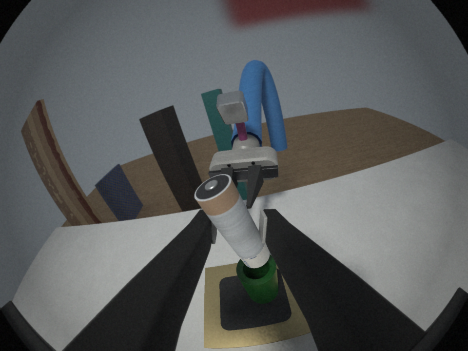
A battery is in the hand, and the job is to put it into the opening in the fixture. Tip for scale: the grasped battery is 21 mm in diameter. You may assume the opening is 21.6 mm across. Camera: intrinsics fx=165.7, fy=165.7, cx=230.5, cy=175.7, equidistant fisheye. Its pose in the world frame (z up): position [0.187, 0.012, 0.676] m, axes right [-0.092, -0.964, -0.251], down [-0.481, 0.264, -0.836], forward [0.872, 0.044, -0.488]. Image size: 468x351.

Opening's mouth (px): [255, 266]
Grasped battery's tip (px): [256, 256]
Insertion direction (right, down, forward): [0.25, 0.84, 0.49]
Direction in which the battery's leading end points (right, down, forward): [0.41, 0.79, 0.45]
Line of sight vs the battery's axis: 35°
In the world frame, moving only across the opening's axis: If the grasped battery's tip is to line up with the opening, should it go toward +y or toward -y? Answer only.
+y
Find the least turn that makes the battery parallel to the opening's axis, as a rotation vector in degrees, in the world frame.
[10, -2, 0]
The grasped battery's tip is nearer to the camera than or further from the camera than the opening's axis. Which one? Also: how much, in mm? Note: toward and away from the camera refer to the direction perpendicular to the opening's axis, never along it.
Further, 2 mm
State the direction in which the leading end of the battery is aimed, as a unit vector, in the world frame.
[-0.03, -0.17, -0.99]
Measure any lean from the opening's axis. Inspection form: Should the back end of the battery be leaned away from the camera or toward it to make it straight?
The back end should be leaned 2° toward the camera.
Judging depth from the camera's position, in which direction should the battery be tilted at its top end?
Toward the camera's position
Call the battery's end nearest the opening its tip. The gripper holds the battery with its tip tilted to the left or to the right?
The tip is tilted to the right.
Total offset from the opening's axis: 4 mm
